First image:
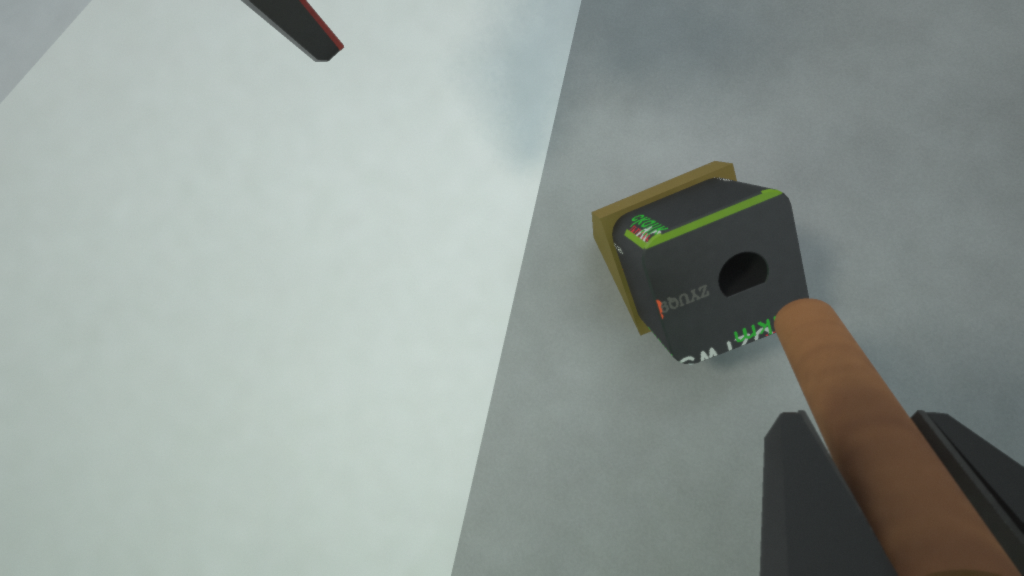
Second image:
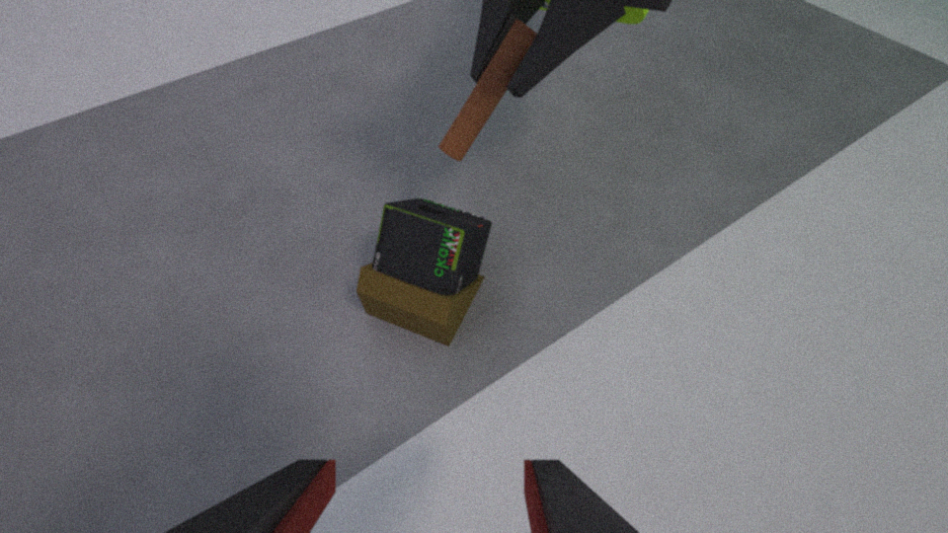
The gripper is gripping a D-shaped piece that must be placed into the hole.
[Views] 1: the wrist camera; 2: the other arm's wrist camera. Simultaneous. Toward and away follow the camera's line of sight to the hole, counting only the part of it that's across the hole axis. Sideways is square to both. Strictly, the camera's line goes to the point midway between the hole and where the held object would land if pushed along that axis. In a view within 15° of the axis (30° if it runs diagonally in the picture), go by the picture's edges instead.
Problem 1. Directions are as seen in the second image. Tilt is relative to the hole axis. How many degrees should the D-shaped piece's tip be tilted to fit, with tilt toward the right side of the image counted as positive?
19.0°
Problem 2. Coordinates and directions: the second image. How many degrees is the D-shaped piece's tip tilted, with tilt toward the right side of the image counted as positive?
-19.0°
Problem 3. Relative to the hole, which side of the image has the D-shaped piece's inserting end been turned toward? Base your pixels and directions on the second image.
Left
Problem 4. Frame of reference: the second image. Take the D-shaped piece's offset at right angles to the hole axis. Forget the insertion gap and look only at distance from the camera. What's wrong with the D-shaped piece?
Too far from the camera.
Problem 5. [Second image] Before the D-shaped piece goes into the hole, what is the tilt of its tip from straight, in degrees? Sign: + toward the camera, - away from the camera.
-7.7°
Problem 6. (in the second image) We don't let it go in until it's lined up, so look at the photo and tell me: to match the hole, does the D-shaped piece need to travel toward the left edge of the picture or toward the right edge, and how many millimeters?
Toward the left edge, 2 mm
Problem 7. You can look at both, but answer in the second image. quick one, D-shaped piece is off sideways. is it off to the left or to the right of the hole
to the right
